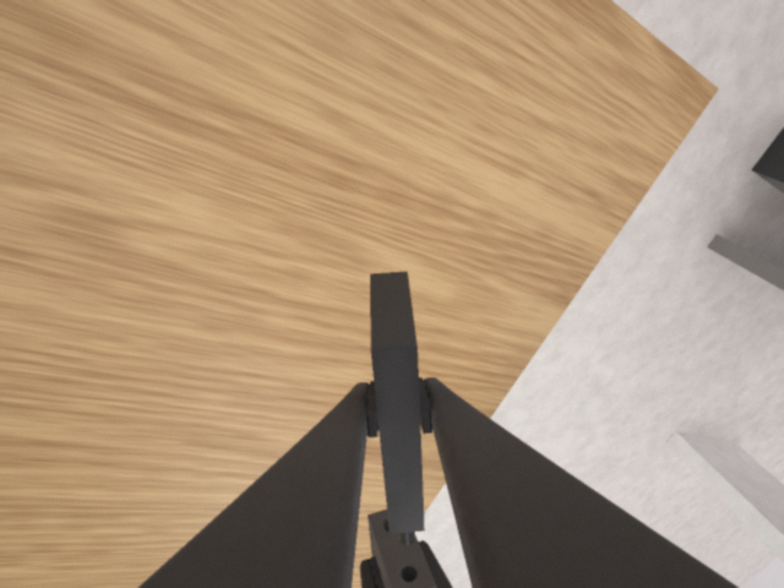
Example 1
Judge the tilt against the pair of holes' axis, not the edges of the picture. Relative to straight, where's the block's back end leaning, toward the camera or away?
It's leaning toward the camera.

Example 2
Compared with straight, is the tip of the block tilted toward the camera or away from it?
The tip is tilted 3.9° away from the camera.

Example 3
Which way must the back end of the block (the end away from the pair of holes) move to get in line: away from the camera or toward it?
Away from the camera

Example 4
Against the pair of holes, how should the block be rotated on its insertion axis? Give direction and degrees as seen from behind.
Anticlockwise 15.8°

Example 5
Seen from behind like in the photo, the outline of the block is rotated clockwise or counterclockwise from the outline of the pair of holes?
clockwise

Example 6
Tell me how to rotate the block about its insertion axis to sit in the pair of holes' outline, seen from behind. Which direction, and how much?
Counterclockwise, 15.8 degrees

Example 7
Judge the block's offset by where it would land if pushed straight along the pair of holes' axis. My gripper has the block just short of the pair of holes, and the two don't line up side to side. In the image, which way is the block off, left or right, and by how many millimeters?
Right, 2.7 mm
